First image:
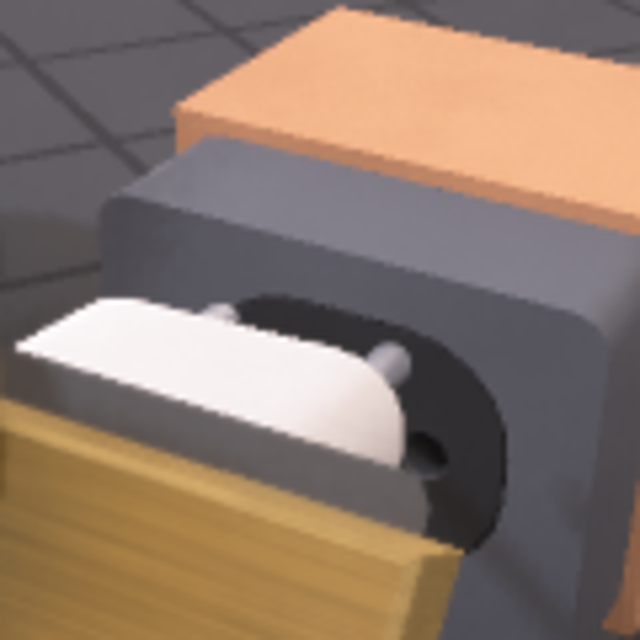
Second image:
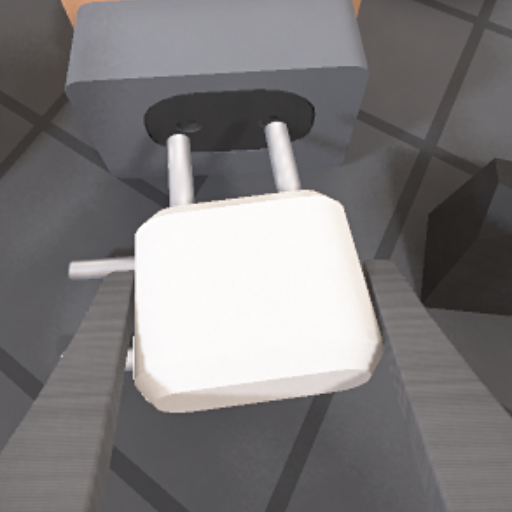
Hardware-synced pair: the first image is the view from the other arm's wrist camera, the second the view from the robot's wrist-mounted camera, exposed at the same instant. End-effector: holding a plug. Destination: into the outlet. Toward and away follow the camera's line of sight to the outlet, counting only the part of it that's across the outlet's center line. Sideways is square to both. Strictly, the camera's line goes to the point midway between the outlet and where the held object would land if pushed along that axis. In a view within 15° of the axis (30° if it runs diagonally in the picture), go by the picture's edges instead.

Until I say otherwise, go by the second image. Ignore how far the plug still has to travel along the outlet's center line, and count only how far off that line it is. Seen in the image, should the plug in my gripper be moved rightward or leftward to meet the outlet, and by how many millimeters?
Rightward, 0.7 mm
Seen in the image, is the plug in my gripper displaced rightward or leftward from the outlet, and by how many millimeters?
Leftward, 0.7 mm
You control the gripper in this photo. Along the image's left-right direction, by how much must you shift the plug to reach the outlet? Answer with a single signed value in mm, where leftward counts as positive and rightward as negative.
-0.7 mm
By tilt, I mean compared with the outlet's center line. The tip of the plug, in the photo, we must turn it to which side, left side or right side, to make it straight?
right
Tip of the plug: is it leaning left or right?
Left.
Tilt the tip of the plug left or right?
Right
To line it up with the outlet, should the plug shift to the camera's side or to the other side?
the other side
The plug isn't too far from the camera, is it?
No, it isn't.
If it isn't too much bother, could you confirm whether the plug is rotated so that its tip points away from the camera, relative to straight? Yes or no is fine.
Yes
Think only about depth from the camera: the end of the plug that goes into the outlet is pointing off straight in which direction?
Away from the camera
